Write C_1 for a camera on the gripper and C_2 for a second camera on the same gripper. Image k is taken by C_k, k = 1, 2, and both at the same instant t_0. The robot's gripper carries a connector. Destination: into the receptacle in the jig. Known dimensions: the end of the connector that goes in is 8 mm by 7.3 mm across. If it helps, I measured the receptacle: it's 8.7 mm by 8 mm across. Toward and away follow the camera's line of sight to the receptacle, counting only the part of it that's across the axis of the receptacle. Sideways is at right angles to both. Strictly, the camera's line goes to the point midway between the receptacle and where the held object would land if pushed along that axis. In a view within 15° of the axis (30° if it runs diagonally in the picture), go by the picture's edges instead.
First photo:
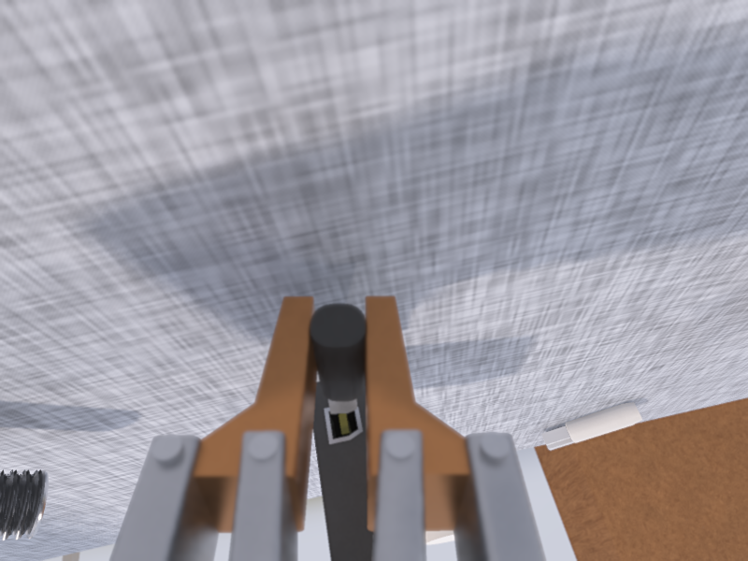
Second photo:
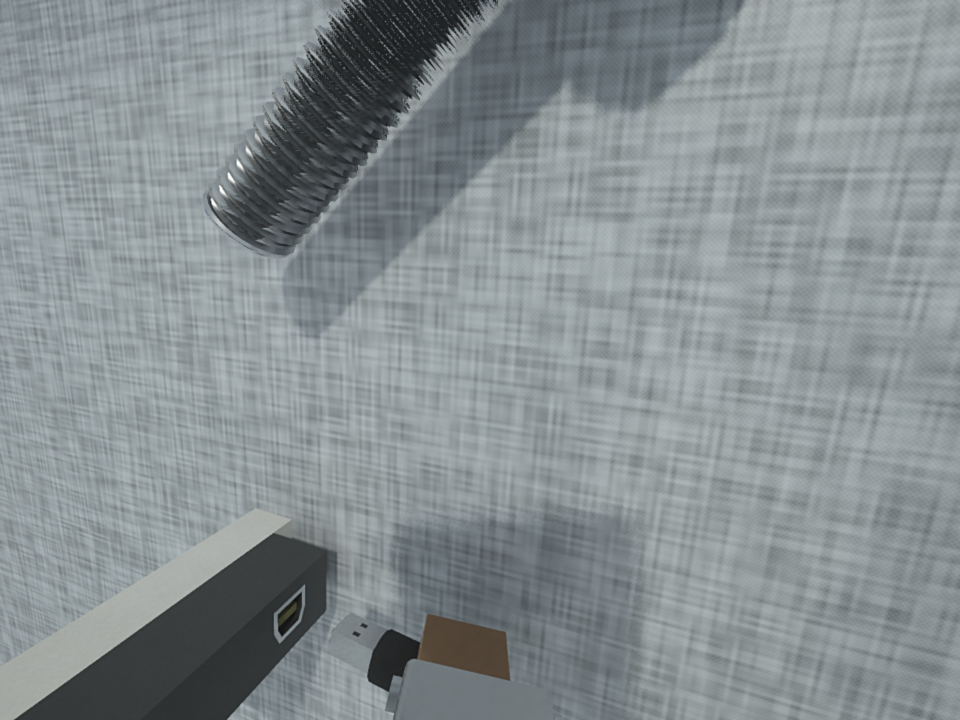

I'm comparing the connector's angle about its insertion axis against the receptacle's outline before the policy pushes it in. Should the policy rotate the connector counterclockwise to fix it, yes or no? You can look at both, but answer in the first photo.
Yes.
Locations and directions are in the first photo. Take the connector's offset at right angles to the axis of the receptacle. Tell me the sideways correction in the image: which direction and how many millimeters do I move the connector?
Left, 2.3 mm
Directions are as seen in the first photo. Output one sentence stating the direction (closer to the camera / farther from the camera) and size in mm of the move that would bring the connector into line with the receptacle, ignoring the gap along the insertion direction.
Move it 1.5 mm closer to the camera.
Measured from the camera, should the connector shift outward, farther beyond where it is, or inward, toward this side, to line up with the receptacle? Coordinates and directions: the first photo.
Inward
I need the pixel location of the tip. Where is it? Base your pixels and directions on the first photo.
(344, 399)
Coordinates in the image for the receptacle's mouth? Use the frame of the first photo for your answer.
(343, 422)
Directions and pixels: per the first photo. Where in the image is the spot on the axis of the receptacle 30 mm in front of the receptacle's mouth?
(329, 385)
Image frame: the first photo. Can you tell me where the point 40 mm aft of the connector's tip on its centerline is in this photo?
(338, 333)
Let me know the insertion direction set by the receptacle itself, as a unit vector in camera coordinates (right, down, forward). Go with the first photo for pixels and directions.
[0.08, 0.54, 0.84]
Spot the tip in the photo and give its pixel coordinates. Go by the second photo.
(338, 633)
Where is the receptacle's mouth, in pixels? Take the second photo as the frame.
(290, 615)
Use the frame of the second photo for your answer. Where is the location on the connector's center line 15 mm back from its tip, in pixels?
(389, 659)
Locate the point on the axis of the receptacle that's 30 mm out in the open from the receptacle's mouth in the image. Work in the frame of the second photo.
(392, 655)
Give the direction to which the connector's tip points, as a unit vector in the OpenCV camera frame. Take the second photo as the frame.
[-0.93, -0.24, 0.28]
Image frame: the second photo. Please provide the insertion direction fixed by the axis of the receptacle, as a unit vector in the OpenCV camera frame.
[-0.94, -0.15, 0.30]
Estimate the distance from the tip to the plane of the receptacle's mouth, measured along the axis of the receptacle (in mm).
13.4 mm
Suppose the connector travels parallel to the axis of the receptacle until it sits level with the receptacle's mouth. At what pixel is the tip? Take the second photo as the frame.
(295, 616)
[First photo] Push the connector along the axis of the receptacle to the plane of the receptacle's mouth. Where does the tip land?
(349, 415)
